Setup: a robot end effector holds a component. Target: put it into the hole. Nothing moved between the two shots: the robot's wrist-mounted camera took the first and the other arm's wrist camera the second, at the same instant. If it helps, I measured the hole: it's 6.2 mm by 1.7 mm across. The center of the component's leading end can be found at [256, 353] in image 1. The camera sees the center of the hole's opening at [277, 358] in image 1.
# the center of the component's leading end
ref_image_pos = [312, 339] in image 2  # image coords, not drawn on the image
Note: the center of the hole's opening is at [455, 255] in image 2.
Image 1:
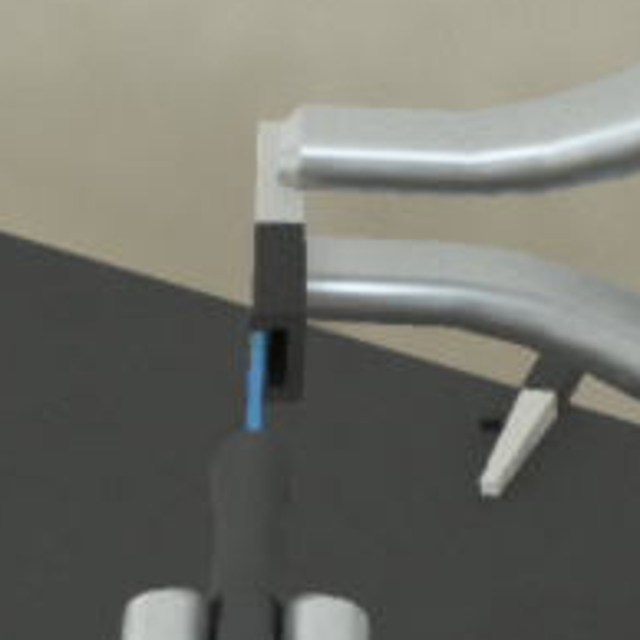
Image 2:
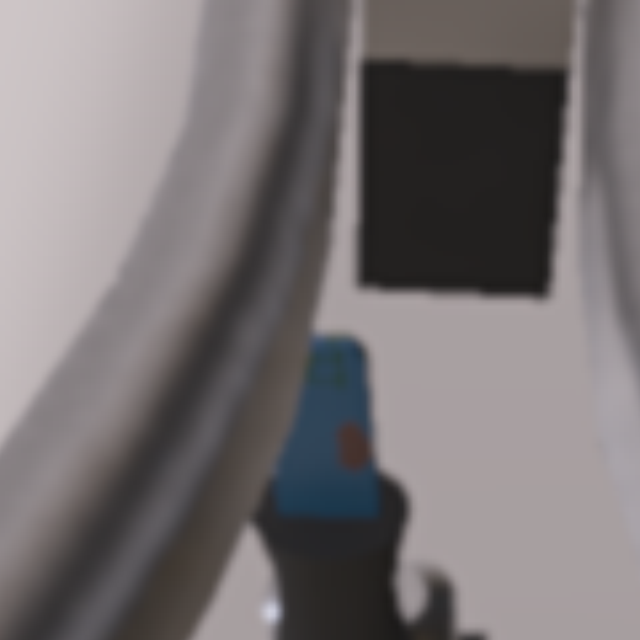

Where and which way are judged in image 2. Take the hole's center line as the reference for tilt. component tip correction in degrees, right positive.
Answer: 3
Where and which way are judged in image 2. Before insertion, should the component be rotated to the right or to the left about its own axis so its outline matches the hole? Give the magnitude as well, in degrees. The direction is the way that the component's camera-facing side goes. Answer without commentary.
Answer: 0 degrees
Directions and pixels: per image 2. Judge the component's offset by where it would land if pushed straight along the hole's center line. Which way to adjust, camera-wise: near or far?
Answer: Near.
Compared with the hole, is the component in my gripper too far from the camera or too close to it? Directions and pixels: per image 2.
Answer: It's too far from the camera.
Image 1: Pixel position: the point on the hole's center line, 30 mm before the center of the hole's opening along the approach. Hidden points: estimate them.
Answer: [274, 583]
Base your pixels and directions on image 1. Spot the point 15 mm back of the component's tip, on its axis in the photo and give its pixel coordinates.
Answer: [251, 475]
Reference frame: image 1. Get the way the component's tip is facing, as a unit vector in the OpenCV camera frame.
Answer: [0.05, -0.63, 0.77]
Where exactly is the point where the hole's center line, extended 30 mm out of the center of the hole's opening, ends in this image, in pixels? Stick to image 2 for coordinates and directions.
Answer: [437, 596]
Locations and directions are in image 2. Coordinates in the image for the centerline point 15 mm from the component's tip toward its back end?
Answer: [329, 507]
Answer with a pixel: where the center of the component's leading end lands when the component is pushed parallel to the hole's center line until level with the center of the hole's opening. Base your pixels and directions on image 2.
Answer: [312, 216]
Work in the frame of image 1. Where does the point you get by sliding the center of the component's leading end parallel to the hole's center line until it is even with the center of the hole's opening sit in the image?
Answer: [258, 289]
